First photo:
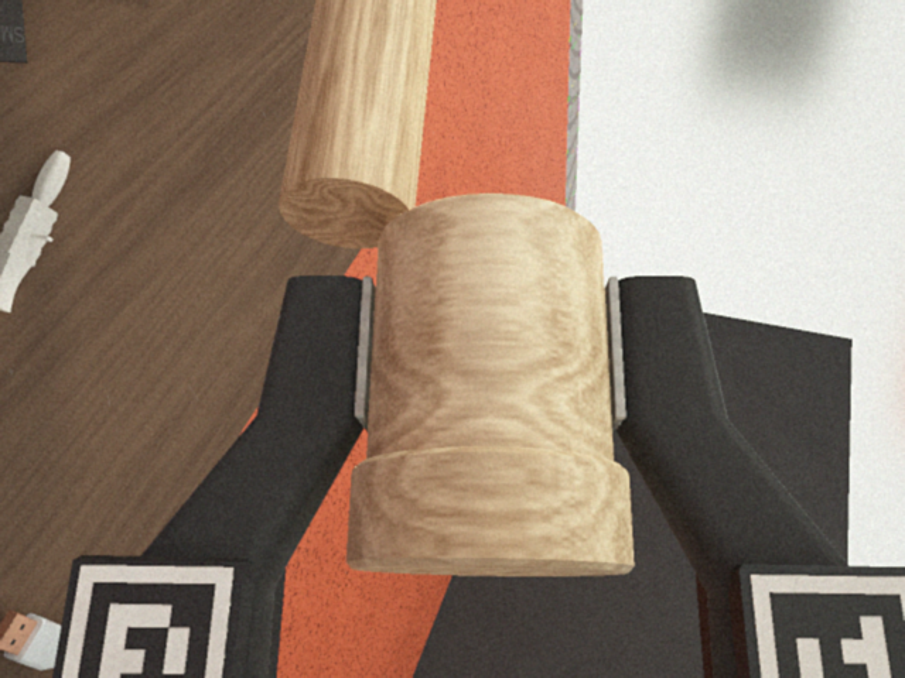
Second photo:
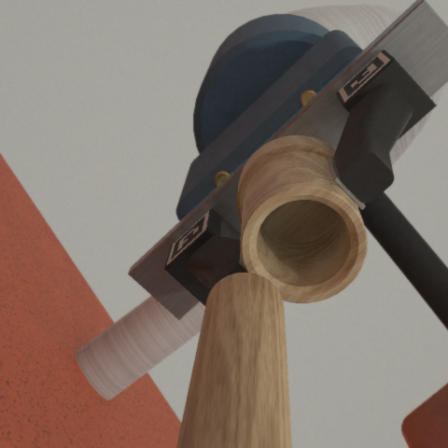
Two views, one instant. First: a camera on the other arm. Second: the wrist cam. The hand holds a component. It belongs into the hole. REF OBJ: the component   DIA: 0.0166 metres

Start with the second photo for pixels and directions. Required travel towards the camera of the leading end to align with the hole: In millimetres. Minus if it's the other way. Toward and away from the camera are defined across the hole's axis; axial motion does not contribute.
12.0

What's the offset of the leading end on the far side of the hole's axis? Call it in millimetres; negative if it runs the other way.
12.0

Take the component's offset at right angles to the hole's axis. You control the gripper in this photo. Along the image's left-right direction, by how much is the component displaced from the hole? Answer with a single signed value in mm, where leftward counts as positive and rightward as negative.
+13.0 mm

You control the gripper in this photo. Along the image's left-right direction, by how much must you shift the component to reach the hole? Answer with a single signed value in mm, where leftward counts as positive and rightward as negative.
-13.0 mm

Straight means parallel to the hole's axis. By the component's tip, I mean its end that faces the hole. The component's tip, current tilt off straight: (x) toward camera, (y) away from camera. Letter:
y

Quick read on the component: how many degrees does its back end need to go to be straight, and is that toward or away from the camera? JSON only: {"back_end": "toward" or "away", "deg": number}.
{"back_end": "away", "deg": 4}

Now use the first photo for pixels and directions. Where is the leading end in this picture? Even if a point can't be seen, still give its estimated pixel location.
(346,216)

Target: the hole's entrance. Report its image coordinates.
(489,247)

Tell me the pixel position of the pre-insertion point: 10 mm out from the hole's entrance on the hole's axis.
(489,175)

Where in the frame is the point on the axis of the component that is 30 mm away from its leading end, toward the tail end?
(373,30)

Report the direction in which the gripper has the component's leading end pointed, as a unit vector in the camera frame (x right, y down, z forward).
[-0.06, 0.92, -0.39]

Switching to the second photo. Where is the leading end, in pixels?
(244,309)

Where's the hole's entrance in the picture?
(303,246)

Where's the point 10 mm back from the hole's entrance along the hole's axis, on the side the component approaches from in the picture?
(306,266)

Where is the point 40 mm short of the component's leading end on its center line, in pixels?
(237,408)

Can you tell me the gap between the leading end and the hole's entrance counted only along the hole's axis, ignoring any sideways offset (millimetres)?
4.0 mm

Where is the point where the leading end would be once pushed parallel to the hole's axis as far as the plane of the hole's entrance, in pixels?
(245,300)

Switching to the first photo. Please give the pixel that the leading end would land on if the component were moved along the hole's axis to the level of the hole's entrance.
(344,245)

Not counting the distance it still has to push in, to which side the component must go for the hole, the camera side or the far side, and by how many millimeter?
To the camera side, 1.4 mm.
